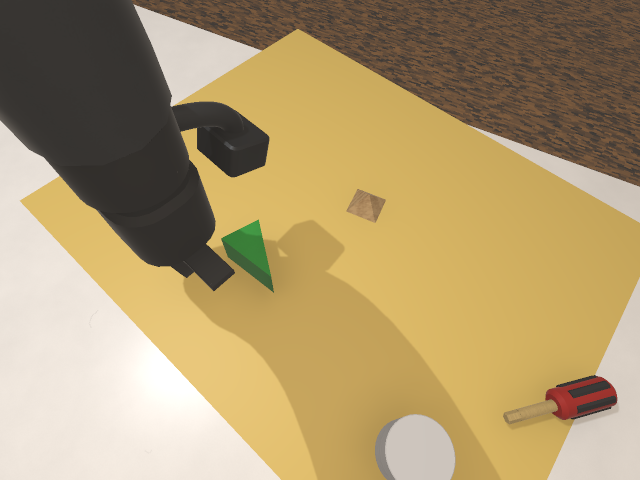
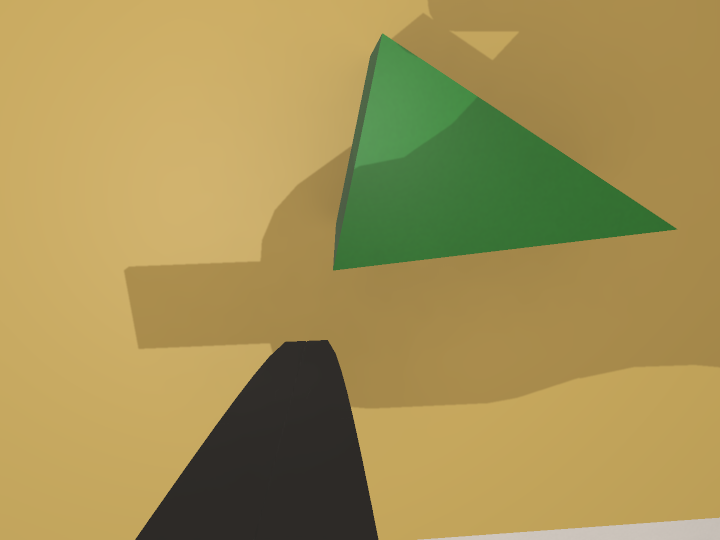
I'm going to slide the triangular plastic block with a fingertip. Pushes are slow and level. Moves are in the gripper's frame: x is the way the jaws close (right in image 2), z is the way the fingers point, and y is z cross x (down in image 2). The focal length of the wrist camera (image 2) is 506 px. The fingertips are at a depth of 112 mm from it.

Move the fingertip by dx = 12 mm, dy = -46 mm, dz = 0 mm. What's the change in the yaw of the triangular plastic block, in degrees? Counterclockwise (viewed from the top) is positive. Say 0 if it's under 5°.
-48

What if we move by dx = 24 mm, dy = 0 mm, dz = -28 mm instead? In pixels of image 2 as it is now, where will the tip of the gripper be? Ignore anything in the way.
[441, 452]
